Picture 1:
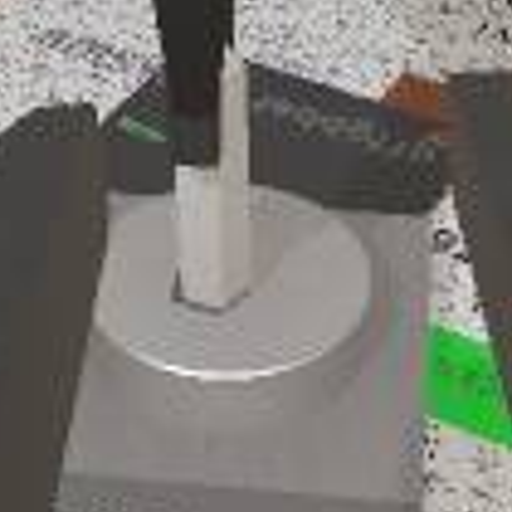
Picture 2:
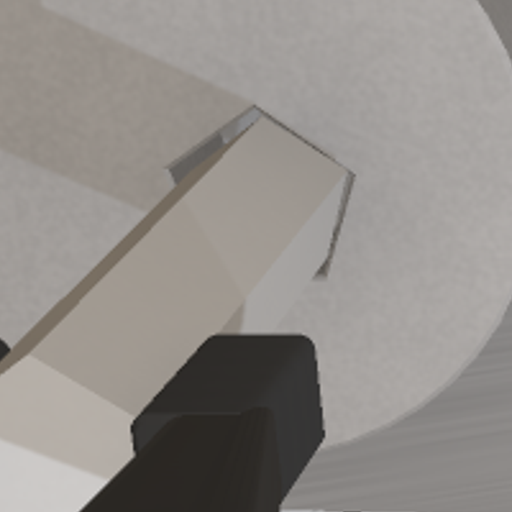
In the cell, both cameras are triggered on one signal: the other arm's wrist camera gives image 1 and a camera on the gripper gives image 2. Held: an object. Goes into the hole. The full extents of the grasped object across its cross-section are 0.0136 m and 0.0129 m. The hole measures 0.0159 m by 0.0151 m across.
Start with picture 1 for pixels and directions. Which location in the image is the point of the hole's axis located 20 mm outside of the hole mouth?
(208, 205)
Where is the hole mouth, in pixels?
(209, 285)
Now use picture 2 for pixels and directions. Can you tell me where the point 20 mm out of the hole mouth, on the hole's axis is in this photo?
(186, 278)
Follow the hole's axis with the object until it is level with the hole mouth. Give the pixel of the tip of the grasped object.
(277, 188)
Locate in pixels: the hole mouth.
(261, 201)
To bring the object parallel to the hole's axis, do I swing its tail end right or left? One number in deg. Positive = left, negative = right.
0
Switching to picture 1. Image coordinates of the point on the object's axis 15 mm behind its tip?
(212, 224)
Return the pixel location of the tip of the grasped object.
(214, 284)
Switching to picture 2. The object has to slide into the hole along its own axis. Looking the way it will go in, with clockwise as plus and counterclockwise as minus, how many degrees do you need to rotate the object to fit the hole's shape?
+2°
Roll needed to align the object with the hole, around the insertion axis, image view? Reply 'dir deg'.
cw 2
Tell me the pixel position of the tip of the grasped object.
(271, 195)
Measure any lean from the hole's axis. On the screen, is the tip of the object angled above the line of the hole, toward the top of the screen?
Yes
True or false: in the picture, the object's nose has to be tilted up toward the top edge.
False
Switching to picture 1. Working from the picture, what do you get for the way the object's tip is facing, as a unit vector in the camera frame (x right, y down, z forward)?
[0.01, 0.82, 0.57]
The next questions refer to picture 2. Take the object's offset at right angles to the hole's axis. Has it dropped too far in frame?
No
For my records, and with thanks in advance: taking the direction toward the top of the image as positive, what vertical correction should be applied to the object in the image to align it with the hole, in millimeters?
-1 mm
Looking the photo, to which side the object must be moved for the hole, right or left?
Left
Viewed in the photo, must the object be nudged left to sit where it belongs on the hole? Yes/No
Yes
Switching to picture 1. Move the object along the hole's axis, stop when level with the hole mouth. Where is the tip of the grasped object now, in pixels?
(214, 291)
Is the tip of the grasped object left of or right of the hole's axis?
Right
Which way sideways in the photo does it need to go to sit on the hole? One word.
left
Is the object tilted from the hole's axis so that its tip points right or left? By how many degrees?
Right, 2°
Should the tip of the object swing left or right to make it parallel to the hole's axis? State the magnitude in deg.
Left, 2°
